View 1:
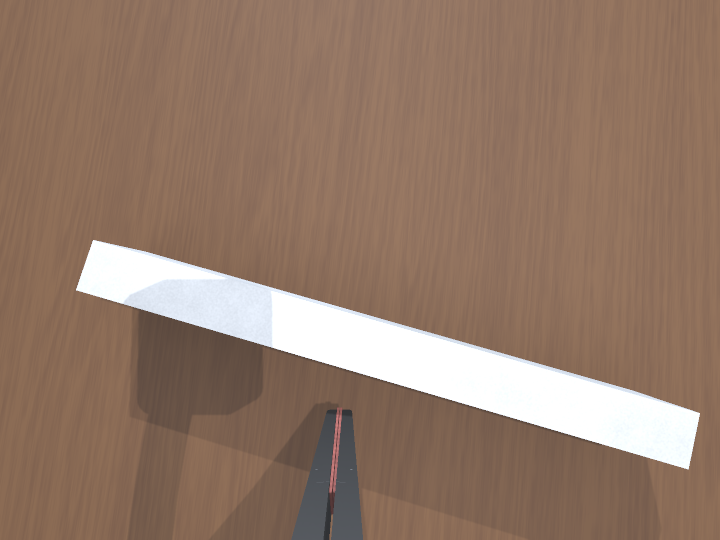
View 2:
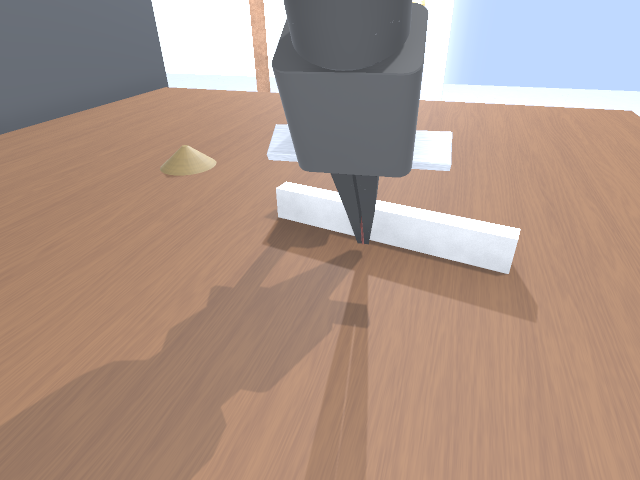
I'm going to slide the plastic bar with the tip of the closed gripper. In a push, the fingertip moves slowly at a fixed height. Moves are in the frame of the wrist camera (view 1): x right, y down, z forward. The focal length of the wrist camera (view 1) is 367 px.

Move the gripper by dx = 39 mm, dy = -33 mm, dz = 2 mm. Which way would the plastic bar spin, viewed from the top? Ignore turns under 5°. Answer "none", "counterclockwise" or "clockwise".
counterclockwise
